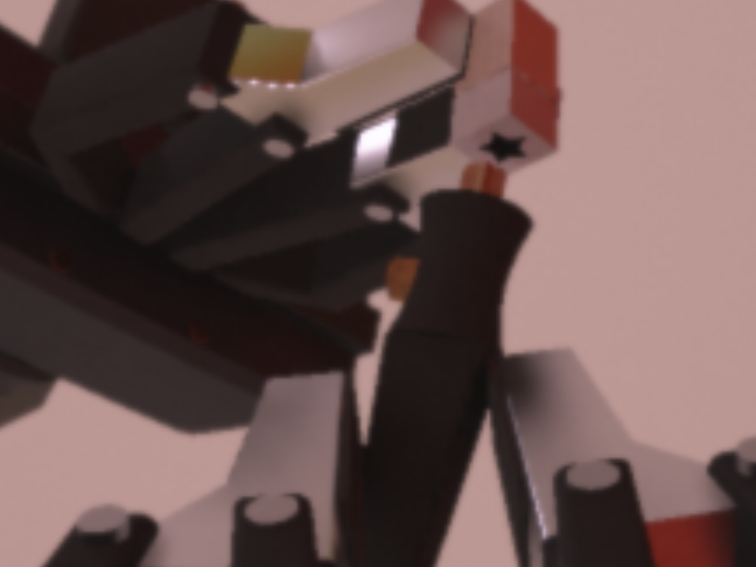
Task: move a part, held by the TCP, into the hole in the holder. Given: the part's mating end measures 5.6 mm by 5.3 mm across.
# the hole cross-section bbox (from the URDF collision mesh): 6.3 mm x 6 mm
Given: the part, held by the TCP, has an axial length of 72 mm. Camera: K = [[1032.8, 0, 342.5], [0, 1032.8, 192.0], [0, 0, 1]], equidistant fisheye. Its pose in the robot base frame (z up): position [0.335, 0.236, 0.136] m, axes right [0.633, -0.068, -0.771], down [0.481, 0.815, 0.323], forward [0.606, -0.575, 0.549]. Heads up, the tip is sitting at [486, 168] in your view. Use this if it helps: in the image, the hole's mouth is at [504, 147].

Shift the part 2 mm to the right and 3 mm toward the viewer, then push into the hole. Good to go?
Not yet. That move goes the wrong way. Tilt the part's rear end 8.6° to the right and 9.0° toward the viewer, pivoting on its tip. Twist it 27.6° anticlockwise, as seen from its rear end. Move the part 2 mm to the right and 3 mm away from the viewer. Then guide it straight in.
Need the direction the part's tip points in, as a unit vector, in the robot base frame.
[-0.01, -0.97, -0.26]
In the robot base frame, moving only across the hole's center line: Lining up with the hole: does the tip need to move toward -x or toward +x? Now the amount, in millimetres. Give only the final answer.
+x, 4 mm
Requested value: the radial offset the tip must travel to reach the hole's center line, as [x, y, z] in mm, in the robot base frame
[3.6, 0.1, -0.1]
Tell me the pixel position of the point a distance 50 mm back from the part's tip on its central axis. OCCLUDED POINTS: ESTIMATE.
[391, 557]
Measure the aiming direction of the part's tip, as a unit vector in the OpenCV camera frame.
[0.26, -0.88, 0.41]
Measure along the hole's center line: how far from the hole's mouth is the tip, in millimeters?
6 mm
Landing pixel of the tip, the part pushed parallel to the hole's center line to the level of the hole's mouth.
[488, 133]
